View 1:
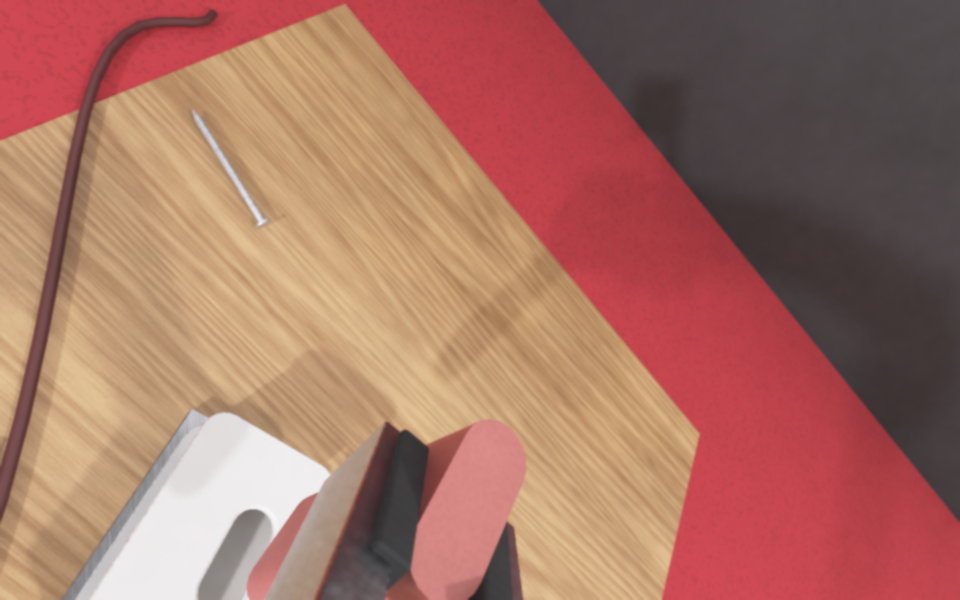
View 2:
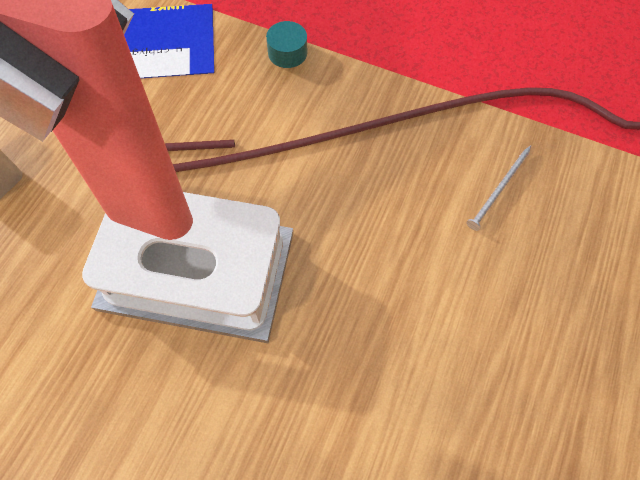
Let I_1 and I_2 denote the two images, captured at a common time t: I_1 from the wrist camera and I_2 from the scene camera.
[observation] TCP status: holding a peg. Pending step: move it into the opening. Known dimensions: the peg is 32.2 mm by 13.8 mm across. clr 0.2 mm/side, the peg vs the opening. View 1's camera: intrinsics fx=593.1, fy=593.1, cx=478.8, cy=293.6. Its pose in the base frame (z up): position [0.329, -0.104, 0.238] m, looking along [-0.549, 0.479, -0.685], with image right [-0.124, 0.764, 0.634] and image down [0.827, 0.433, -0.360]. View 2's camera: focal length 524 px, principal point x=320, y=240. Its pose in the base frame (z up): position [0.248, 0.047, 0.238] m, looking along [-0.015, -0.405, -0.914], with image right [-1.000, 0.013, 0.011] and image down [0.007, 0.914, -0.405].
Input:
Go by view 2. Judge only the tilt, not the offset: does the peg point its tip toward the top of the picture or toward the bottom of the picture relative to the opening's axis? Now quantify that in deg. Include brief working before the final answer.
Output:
Tip at x=149, y=214
50 mm back along its center line: x=98, y=115
If it were straight, that would be at x=94, y=128
The difference has a component of 14.0 px toward the top of the picture
At about 3.19 px/mm, that's 14.0 / 3.19 = 4.4 mm
Its back end leans asin(4.4 / 50) = 5° that way, so its tip points toward the bottom of the picture
Answer: down, 5 degrees

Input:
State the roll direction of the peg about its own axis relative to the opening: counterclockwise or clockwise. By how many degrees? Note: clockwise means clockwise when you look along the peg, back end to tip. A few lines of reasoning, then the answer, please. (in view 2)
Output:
Across its tip, its midline runs from x=139, y=230 to x=158, y=199
Matched to the opening, that would run from x=142, y=231 to x=155, y=198
So it's rolled about 10° clockwise
Answer: clockwise, 10 degrees
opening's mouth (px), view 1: x=239, y=559
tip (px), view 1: x=296, y=550
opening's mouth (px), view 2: x=177, y=259
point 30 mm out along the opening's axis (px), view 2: x=158, y=228
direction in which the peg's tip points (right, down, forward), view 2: [-0.02, 0.48, 0.87]
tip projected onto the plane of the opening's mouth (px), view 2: x=177, y=259
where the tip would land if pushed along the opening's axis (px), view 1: x=239, y=559

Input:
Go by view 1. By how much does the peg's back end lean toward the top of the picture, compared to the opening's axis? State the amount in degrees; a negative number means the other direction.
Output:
2
